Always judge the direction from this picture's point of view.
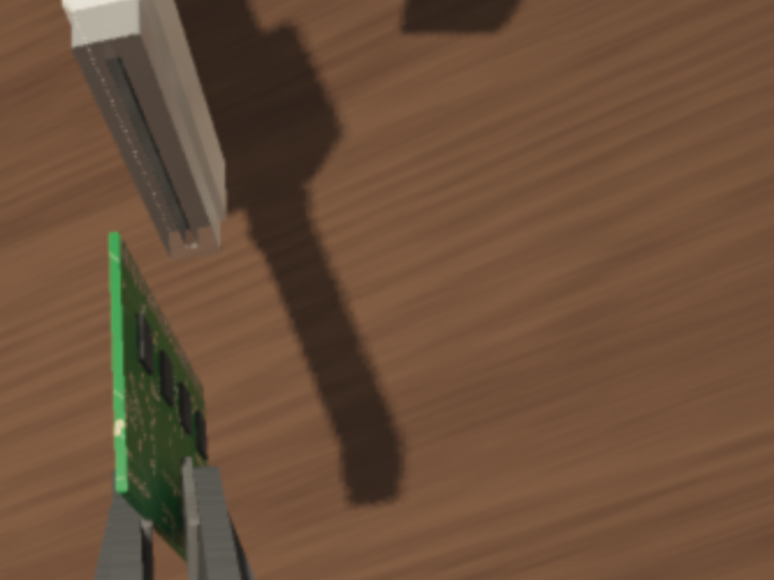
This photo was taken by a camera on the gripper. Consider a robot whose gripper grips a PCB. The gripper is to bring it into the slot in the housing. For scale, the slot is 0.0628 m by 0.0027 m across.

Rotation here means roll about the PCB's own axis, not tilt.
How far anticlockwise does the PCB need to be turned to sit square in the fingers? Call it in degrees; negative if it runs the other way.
-15
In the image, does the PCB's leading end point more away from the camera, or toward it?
away
